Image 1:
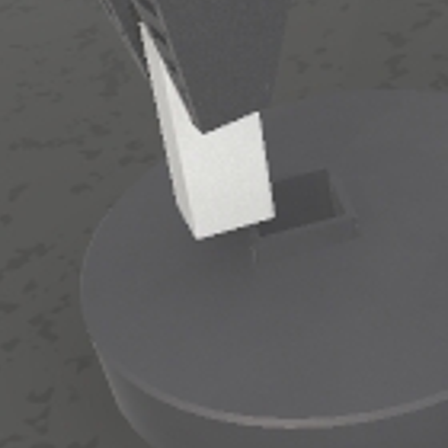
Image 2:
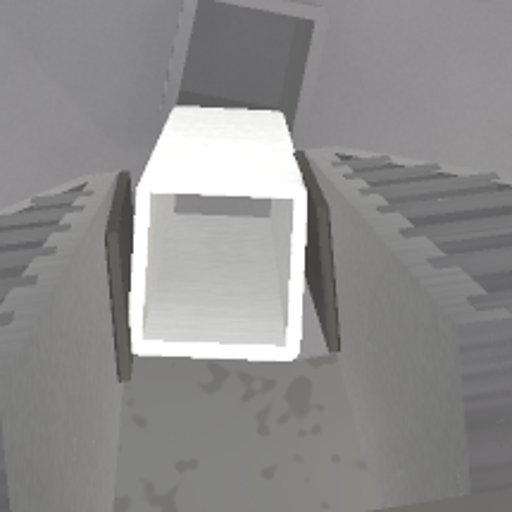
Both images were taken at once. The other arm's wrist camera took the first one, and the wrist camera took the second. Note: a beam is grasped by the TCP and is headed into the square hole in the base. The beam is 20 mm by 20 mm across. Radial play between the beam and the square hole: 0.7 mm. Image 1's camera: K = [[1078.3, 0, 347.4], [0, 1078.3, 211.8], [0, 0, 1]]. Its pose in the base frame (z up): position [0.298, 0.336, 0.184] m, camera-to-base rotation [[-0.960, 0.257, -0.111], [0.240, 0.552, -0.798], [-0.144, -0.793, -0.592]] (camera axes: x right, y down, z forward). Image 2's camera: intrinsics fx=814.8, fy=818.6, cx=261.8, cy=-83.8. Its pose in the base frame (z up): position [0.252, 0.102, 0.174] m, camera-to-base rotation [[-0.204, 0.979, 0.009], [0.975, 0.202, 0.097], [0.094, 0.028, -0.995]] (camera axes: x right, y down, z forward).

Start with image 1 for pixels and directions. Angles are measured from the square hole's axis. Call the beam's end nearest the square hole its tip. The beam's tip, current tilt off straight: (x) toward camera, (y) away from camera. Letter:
x
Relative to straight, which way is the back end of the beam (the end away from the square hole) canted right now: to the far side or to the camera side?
Far side
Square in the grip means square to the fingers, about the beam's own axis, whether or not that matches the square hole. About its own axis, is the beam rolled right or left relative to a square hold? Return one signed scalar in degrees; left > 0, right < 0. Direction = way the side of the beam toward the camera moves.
8
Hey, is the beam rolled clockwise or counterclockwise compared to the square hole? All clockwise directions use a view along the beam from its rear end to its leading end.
Counterclockwise
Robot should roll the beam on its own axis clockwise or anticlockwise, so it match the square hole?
clockwise
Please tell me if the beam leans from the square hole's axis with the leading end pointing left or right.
Left
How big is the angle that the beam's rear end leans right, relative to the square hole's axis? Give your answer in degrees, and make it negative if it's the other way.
4
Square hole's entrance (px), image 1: (294, 201)
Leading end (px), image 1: (224, 209)
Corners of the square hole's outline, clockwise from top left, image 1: (245, 189), (325, 168), (345, 214), (259, 237)
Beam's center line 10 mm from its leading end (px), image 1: (218, 173)
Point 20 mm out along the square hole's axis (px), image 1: (279, 134)
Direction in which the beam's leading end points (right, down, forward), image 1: [0.10, 0.85, 0.52]
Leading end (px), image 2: (225, 166)
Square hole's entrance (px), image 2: (245, 67)
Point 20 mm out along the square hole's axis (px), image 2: (254, 95)
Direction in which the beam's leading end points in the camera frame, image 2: [-0.03, 0.06, 1.00]
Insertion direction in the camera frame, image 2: [-0.09, -0.03, 1.00]
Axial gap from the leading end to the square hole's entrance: 3 mm
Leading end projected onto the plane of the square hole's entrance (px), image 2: (224, 161)
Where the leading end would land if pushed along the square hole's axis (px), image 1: (227, 218)
